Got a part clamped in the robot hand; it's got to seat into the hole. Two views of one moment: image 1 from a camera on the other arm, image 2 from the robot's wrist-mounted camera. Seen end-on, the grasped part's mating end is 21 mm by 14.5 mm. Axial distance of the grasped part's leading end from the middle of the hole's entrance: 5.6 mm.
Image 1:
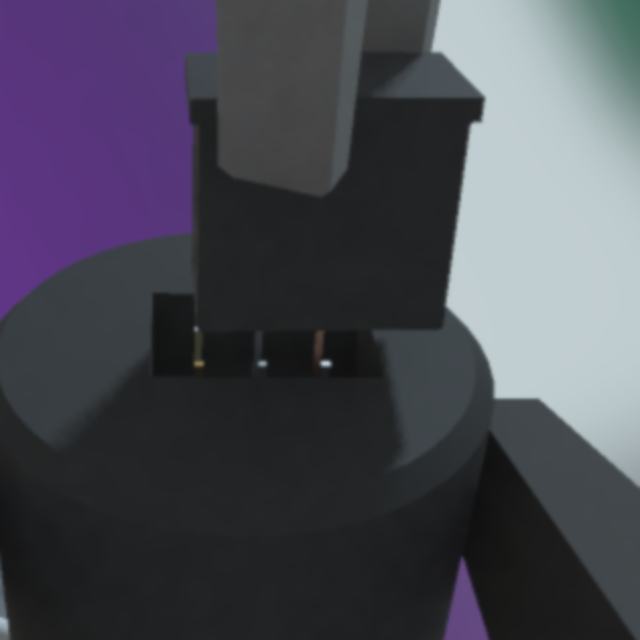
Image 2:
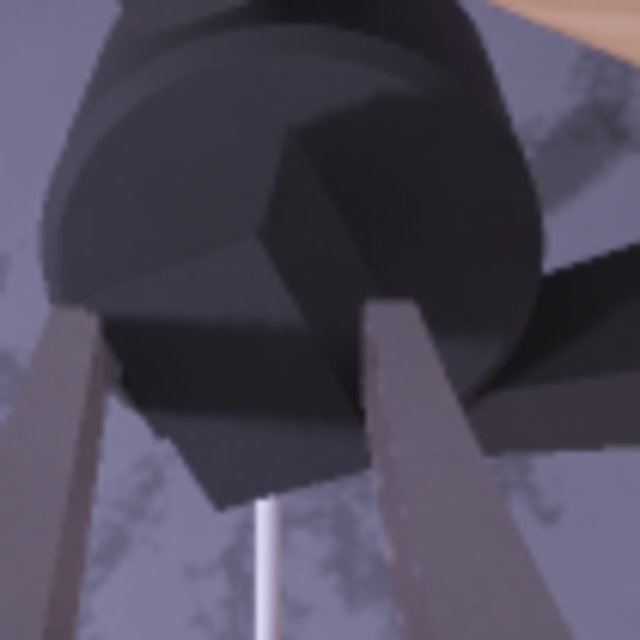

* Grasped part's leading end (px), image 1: (309, 296)
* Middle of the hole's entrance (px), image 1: (261, 333)
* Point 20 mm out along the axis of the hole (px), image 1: (272, 135)
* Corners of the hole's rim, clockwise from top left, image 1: (152, 293), (362, 293), (384, 377), (148, 377)
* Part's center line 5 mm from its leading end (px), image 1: (312, 245)
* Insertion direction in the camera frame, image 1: [0.00, 0.80, 0.60]
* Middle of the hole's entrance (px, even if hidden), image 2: (261, 257)
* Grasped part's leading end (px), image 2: (267, 244)
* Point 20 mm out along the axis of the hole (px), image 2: (254, 382)
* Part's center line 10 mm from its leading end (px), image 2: (252, 308)
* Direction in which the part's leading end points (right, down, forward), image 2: [0.14, -0.49, 0.86]
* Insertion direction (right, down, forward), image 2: [0.05, -0.46, 0.89]
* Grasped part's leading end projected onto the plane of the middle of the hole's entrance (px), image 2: (269, 214)
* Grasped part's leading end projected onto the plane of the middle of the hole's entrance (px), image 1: (305, 348)
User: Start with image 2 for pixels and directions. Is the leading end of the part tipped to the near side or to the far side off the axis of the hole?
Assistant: Near side
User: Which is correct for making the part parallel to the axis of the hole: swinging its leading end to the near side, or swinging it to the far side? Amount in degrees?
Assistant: 3 degrees to the far side
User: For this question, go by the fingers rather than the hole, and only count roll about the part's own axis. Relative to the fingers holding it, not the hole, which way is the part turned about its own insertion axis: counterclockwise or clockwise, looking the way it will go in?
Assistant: Counterclockwise
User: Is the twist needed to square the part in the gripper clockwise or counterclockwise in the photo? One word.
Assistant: clockwise
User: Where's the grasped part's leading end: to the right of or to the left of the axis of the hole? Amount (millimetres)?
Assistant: 0.5 mm right
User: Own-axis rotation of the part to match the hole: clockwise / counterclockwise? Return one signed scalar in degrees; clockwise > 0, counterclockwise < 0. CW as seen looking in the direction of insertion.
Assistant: 1
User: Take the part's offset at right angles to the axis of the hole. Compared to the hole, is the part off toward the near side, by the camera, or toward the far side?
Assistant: Toward the near side, 4.7 mm.
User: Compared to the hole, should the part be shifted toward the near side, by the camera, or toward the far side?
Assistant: Toward the far side, 4.7 mm.
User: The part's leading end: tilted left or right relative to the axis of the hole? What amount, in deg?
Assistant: 6 degrees right
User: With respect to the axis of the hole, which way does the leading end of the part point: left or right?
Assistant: Right
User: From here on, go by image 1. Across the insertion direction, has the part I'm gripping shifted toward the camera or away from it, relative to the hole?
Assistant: It has shifted toward the camera.
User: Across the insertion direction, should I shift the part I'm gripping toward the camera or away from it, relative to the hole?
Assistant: I should shift it away from the camera.
